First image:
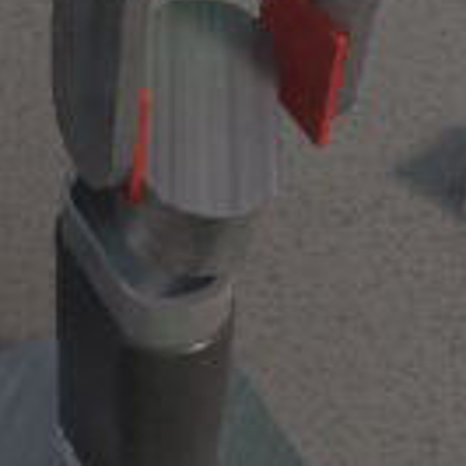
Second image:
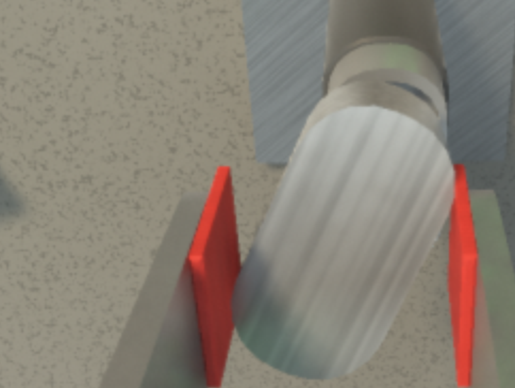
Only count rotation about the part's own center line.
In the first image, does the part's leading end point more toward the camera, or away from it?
away
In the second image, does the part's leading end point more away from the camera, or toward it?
away
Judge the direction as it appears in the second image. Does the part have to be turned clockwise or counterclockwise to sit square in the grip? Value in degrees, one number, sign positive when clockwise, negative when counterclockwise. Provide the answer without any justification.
-26
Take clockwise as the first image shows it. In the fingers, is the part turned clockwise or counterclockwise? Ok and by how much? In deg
clockwise, 26°
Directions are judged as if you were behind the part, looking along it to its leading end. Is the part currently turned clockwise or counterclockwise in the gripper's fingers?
clockwise
